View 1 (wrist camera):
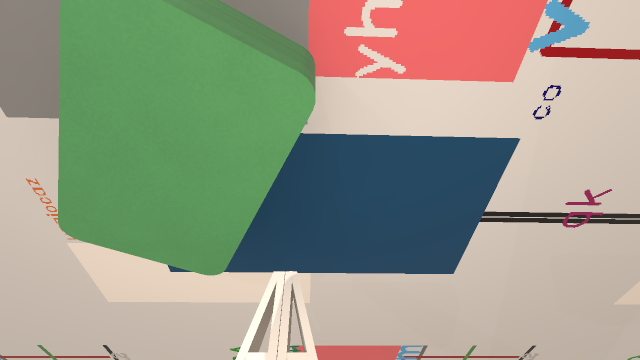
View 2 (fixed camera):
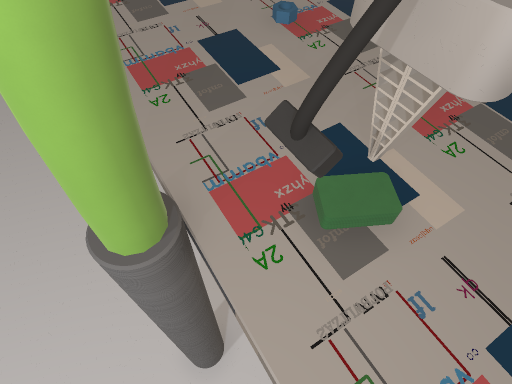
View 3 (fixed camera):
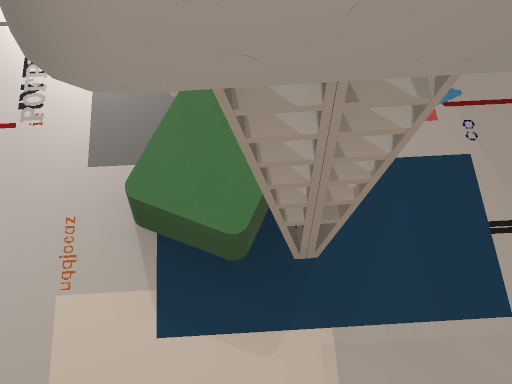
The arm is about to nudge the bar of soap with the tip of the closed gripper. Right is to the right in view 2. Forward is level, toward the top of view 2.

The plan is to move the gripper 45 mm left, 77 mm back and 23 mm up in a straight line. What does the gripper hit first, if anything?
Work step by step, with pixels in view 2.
Path of the gripper's tip: (373, 158) to (349, 204)
Height above the table: 21 mm to 43 mm
Nothing is in the way.
Answer: Nothing
